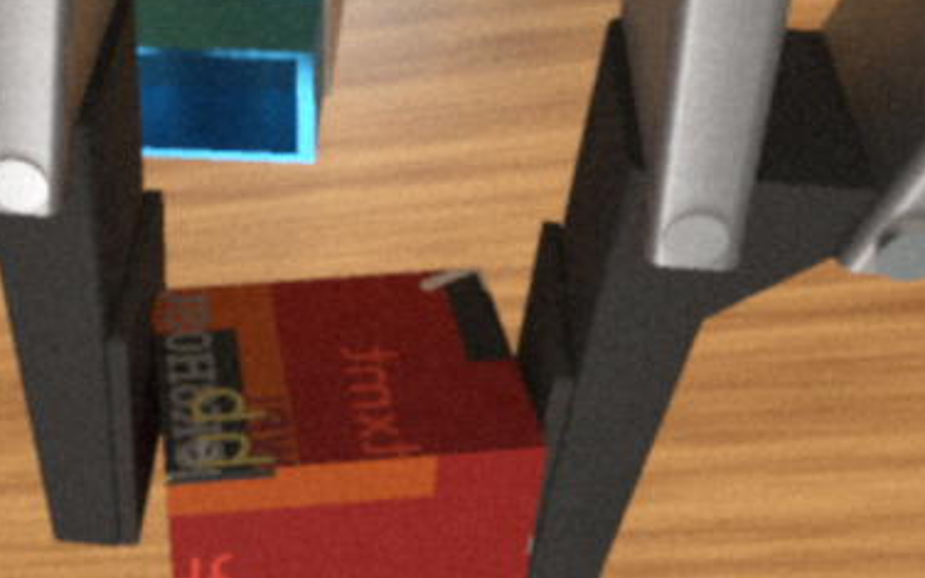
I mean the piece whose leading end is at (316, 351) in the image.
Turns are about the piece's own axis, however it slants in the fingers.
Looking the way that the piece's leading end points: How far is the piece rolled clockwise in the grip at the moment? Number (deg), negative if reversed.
-2
